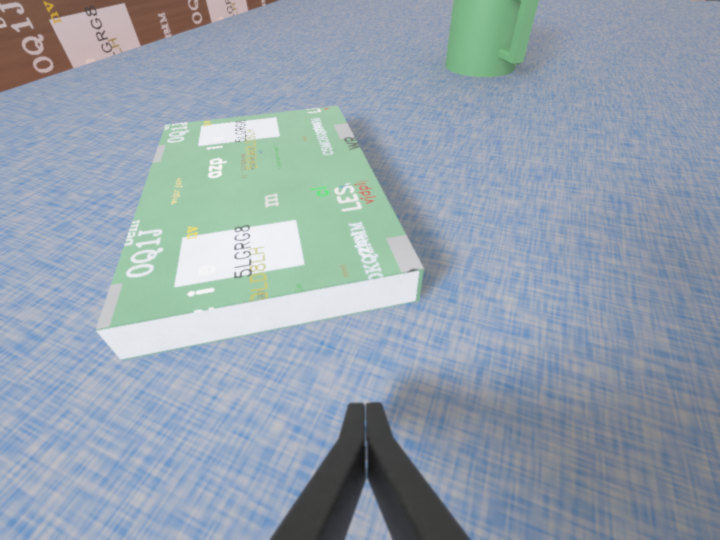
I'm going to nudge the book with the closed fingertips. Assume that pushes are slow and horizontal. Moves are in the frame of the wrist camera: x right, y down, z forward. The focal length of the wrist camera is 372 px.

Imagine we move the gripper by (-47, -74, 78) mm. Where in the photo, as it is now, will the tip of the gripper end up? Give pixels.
(275, 223)

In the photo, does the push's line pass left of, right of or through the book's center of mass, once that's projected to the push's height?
Through it

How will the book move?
It slides along with almost no turn.
